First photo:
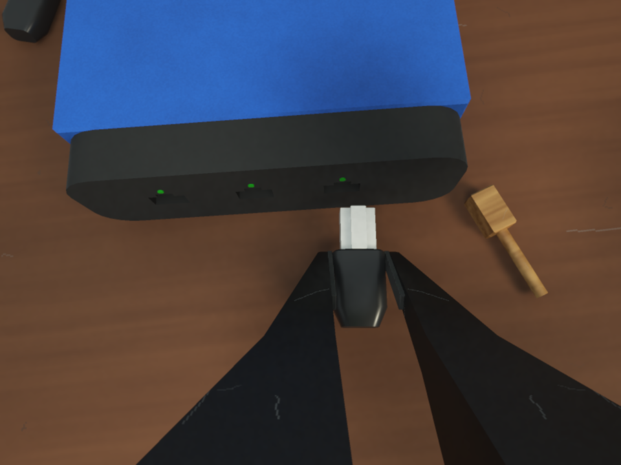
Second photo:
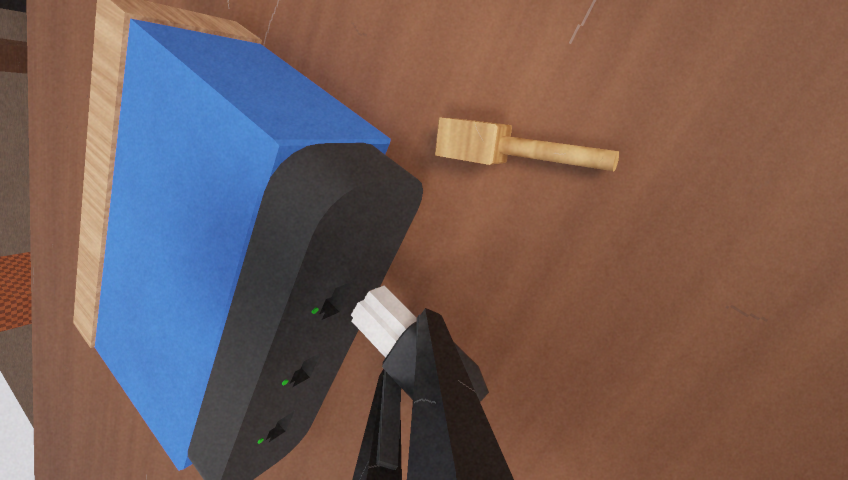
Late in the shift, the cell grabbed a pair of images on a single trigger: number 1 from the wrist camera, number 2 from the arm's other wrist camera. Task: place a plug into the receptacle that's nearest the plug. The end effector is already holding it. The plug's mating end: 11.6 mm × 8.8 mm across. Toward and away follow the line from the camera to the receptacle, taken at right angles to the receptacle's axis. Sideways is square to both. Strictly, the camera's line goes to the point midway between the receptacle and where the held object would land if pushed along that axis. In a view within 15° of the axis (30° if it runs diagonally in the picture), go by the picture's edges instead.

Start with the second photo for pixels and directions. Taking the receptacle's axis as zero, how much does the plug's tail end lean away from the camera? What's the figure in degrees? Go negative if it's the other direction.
2.1
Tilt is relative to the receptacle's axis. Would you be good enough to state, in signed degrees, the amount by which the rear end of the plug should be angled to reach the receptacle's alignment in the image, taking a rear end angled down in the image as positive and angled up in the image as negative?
-2.4°
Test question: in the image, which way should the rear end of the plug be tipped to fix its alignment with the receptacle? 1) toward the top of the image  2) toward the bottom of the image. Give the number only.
1
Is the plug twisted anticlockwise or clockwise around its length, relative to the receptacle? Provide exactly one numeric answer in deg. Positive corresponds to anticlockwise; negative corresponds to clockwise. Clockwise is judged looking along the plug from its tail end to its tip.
-2.5
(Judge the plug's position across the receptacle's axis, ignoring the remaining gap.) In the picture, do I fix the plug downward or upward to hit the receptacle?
Fix it downward in the picture.
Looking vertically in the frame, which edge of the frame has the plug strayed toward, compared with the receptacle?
The top edge
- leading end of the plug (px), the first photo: (356, 210)
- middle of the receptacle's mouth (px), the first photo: (341, 188)
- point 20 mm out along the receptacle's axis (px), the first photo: (346, 244)
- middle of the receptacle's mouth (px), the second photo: (337, 300)
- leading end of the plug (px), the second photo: (367, 302)
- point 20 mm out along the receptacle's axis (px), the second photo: (386, 348)
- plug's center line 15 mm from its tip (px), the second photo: (404, 340)
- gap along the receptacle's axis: 7.4 mm
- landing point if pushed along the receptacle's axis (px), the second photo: (349, 286)
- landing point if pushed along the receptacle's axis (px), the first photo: (354, 190)
